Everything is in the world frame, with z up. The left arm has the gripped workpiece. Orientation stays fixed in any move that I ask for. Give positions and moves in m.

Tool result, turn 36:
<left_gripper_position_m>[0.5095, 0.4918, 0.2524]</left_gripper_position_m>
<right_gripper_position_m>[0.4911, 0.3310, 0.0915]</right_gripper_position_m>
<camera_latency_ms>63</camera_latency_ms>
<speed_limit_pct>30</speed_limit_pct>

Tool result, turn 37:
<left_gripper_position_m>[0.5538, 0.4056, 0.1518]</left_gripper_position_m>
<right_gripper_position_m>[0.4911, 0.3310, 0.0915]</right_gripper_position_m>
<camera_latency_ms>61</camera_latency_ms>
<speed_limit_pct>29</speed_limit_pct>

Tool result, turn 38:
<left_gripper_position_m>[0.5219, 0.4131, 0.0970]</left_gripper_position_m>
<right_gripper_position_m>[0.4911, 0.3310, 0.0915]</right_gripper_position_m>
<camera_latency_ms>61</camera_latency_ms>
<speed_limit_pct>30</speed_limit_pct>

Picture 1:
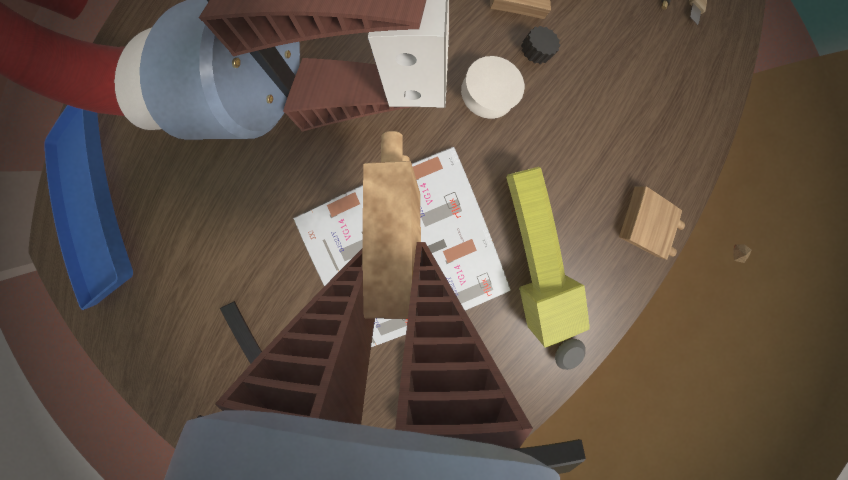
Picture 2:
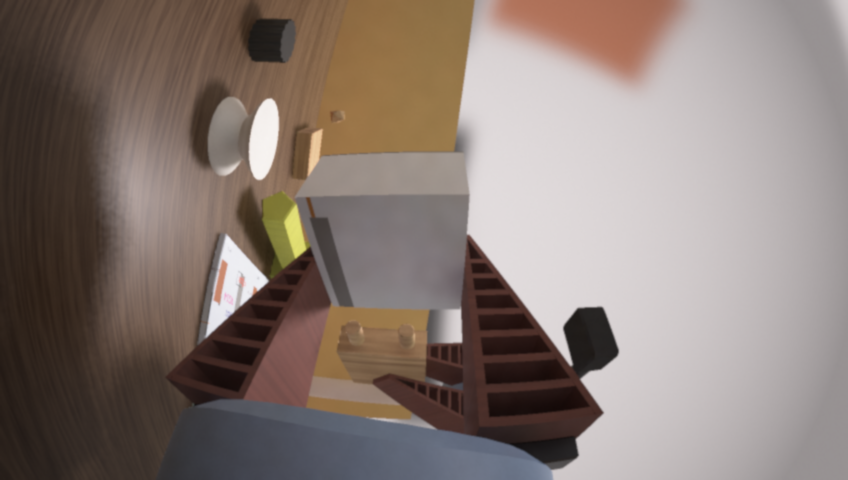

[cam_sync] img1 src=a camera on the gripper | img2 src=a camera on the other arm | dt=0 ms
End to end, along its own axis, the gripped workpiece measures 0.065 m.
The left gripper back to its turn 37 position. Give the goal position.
[0.5538, 0.4056, 0.1518]
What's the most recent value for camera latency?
61 ms
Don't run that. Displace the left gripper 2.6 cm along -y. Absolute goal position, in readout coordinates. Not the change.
[0.5219, 0.3871, 0.0970]
